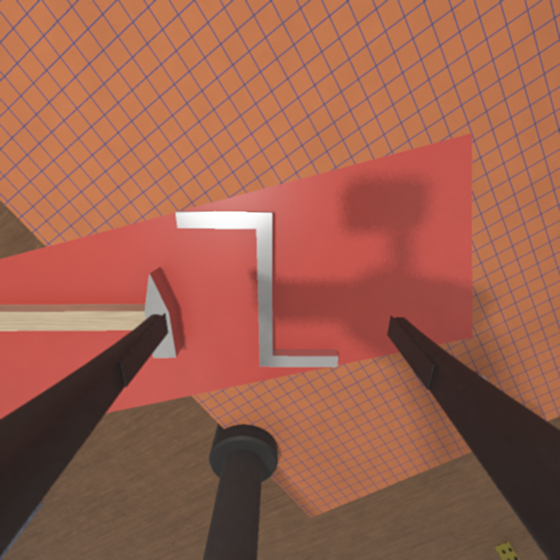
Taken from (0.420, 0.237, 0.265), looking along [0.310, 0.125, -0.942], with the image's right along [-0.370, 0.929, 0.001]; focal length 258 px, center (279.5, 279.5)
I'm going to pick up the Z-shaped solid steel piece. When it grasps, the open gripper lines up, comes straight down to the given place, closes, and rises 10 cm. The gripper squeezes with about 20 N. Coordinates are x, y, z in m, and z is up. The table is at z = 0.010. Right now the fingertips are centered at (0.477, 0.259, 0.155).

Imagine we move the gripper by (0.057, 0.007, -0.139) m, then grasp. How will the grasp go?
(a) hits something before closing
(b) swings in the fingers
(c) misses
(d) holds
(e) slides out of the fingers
d

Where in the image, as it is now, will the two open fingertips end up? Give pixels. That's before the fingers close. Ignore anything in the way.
(215, 304) and (315, 305)

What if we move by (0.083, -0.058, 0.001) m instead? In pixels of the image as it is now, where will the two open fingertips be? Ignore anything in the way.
(27, 414) and (221, 415)

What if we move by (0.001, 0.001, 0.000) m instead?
(169, 325) and (389, 327)

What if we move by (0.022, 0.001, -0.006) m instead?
(164, 352) and (364, 354)

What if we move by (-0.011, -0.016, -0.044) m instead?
(175, 265) and (346, 267)
